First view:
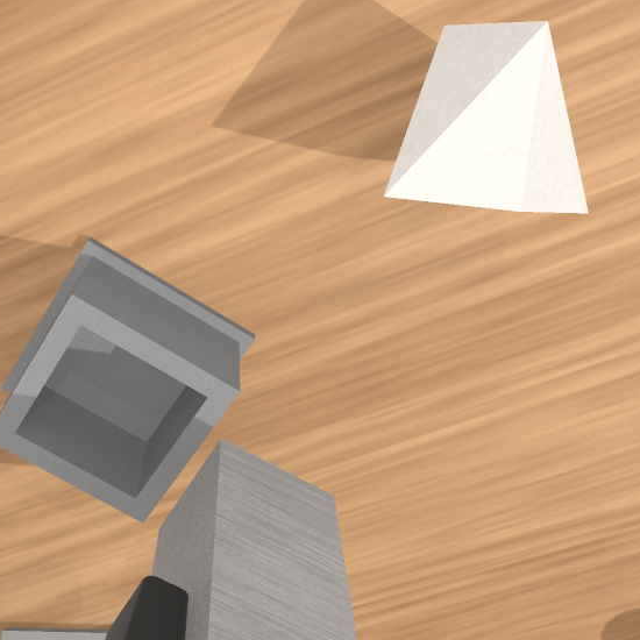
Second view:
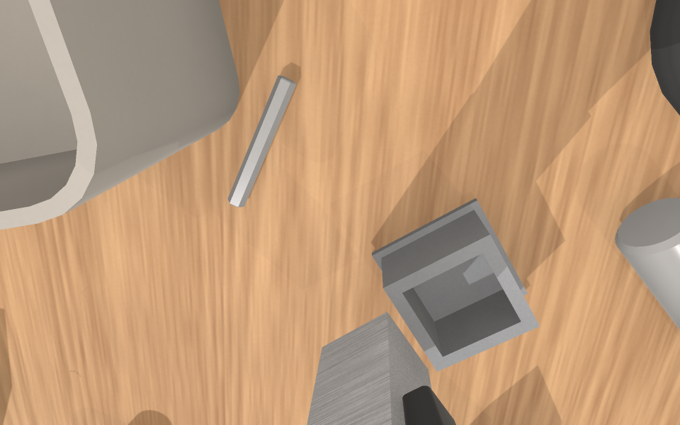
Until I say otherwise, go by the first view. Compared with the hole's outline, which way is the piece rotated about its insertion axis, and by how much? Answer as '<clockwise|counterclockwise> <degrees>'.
counterclockwise 3

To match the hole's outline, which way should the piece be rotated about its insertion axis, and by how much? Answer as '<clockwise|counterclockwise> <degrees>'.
clockwise 3

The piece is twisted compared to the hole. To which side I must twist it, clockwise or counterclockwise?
Clockwise

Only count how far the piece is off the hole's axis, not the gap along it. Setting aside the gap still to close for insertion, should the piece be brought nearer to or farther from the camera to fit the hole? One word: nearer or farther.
nearer

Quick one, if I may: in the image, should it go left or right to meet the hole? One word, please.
left

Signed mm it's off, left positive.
-22.9 mm

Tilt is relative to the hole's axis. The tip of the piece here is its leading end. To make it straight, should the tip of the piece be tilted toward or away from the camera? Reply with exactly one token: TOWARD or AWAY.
AWAY
